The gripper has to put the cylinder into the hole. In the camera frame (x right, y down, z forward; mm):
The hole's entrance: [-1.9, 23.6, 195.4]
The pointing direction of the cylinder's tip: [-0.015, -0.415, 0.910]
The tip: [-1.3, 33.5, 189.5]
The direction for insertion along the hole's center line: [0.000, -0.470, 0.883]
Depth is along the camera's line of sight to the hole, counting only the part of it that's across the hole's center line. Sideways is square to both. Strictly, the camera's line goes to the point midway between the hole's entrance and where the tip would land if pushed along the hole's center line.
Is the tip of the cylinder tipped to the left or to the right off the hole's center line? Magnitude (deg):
1° left
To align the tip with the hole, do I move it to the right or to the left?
left
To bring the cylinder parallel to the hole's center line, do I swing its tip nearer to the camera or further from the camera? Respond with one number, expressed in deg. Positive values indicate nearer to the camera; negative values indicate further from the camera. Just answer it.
4
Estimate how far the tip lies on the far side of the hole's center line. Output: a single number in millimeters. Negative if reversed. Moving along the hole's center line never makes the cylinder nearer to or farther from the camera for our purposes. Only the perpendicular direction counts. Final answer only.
5.9
